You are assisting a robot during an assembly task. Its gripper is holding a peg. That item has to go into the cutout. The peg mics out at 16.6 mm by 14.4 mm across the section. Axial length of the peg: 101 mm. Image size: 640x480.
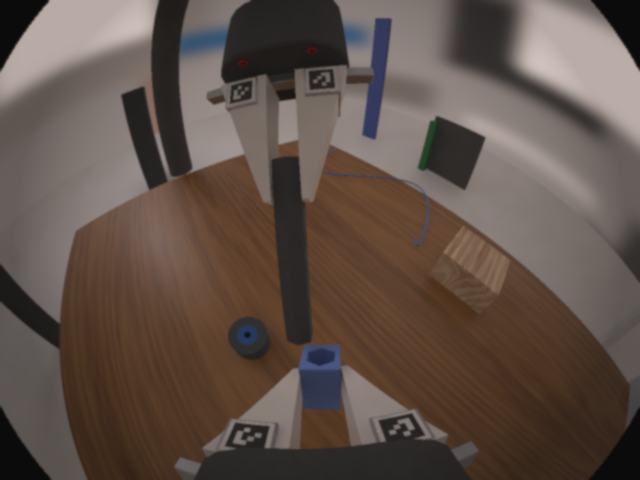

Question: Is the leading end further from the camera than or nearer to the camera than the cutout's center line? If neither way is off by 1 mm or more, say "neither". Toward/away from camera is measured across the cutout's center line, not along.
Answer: Further

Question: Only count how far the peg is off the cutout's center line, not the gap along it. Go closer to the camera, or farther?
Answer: Closer.

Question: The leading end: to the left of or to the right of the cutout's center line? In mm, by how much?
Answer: 11 mm left

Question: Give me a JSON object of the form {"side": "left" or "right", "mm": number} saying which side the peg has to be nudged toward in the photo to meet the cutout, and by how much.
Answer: {"side": "right", "mm": 11}

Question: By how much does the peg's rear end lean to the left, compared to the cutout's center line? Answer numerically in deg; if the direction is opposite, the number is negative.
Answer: 0

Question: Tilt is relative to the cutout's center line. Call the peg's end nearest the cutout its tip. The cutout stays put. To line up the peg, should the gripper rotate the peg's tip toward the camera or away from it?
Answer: Rotate the tip 5° toward the camera.

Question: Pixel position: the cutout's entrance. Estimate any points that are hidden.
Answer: [320, 356]

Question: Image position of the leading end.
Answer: [300, 338]

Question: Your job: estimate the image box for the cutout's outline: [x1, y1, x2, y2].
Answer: [306, 348, 334, 365]

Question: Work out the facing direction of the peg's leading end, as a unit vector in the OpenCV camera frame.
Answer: [0.04, 0.98, 0.19]

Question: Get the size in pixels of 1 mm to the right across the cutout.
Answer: 1.9

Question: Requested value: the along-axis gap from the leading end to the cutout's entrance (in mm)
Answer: 1

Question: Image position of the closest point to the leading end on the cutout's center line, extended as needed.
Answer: [320, 355]

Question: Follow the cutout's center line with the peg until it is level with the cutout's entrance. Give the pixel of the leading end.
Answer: [300, 339]
